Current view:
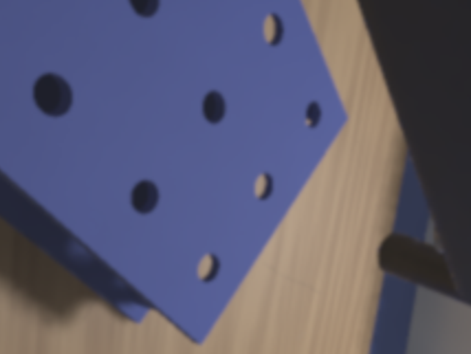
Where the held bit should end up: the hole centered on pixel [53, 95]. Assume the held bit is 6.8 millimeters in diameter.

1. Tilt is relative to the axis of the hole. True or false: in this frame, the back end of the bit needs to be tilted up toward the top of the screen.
True
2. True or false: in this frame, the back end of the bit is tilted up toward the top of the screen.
False
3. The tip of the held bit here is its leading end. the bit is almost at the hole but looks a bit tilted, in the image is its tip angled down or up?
its tip is angled up.
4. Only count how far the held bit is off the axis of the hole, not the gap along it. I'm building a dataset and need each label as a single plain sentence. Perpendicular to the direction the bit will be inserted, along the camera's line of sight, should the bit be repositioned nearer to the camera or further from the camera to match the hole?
It should be repositioned nearer to the camera.
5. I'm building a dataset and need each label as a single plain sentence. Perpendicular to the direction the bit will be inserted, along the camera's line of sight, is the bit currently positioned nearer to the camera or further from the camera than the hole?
It is positioned further from the camera.
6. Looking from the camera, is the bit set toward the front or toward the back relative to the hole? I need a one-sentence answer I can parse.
It is set toward the back.
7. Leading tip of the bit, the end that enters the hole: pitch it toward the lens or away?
Toward the lens
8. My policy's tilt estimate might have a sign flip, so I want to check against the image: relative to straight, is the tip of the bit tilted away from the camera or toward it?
The tip is tilted away from the camera.
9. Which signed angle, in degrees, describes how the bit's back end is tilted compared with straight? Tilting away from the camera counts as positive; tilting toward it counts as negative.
-9°
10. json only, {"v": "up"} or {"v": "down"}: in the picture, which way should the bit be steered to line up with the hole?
{"v": "up"}
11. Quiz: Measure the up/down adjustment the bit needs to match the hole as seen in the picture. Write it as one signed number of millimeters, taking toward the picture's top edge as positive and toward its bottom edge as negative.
+9.6 mm
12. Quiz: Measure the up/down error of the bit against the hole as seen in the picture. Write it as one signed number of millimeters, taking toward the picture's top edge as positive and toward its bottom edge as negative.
-9.6 mm
